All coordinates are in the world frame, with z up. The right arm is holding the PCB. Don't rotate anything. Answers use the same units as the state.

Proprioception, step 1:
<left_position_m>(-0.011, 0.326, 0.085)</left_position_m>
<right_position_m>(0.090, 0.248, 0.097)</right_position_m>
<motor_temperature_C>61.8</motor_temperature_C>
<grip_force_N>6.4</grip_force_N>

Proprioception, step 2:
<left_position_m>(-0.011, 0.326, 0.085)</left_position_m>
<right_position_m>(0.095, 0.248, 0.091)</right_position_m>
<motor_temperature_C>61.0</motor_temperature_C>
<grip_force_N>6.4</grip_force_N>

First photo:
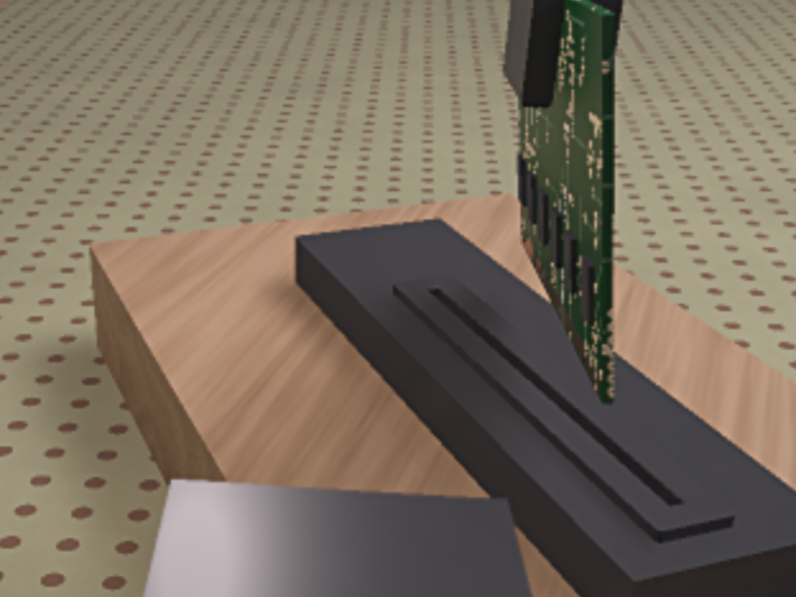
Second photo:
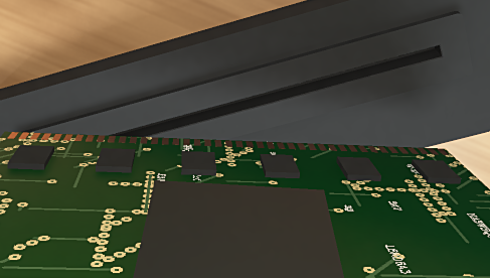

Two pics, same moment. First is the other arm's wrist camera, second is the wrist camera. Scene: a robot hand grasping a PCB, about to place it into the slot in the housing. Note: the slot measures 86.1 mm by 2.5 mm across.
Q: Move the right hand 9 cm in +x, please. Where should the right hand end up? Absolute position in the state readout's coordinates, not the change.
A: (0.185, 0.248, 0.091)
